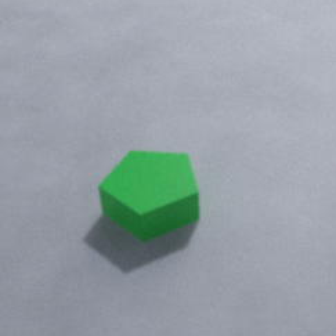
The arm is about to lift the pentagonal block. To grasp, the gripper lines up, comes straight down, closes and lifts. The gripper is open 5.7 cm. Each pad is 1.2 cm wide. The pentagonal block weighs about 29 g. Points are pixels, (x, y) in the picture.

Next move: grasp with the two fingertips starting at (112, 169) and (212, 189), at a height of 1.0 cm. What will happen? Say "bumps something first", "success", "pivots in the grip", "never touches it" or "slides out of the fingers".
success
